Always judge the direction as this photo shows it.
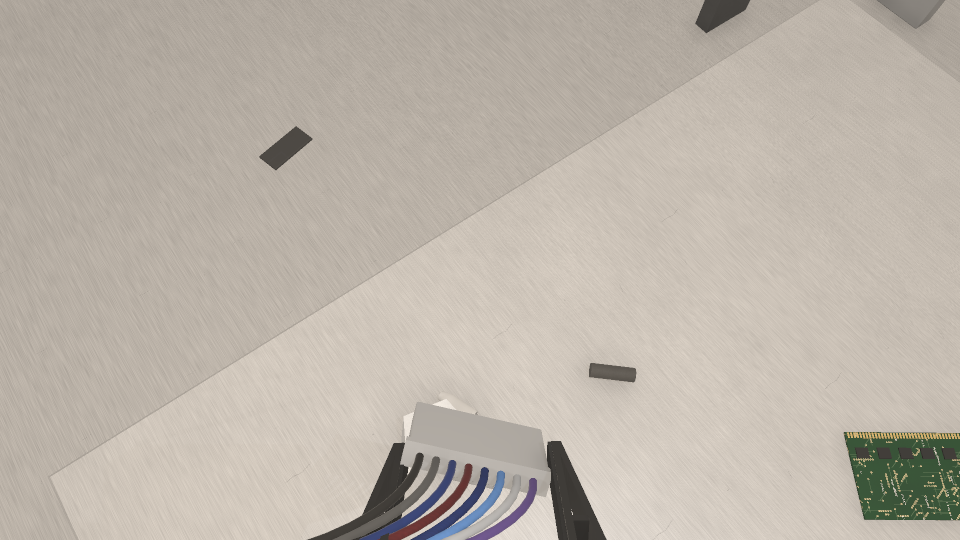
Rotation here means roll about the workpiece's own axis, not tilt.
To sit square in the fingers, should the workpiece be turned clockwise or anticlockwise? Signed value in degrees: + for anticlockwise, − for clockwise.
14.5
